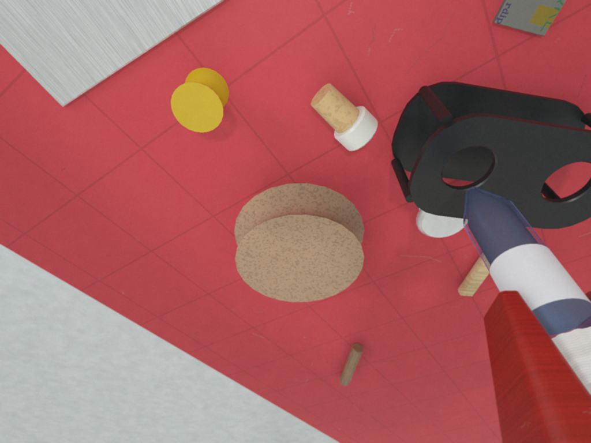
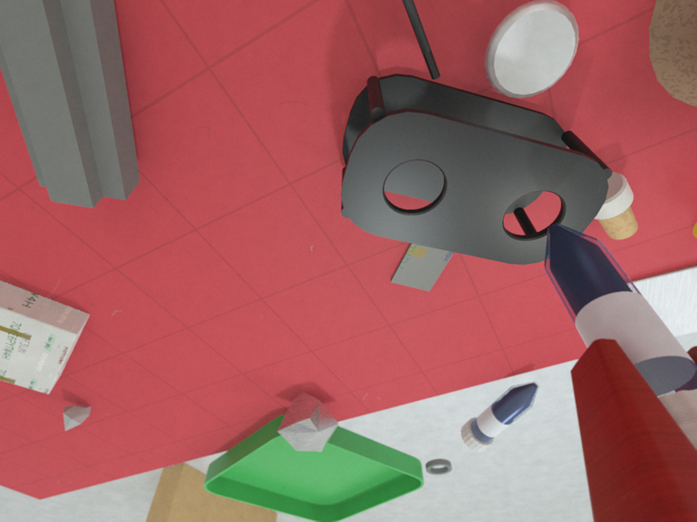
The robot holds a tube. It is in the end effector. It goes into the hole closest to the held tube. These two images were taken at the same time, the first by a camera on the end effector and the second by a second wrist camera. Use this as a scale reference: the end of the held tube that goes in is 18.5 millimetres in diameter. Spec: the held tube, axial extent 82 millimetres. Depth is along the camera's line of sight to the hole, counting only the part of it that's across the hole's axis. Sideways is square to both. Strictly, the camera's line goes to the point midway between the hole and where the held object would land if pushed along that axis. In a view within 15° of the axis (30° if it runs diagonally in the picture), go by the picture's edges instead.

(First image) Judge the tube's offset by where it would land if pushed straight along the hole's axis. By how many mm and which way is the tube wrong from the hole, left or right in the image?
3.7 mm left
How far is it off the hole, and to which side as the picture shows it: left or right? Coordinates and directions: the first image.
3.7 mm to the left
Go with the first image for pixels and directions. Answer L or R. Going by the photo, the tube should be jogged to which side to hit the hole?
R
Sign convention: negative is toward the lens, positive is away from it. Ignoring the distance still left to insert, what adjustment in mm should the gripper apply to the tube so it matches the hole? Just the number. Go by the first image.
-0.9
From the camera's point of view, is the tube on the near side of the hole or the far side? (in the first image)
The far side.
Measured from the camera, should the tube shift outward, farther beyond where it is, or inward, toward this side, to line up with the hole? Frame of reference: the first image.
Inward
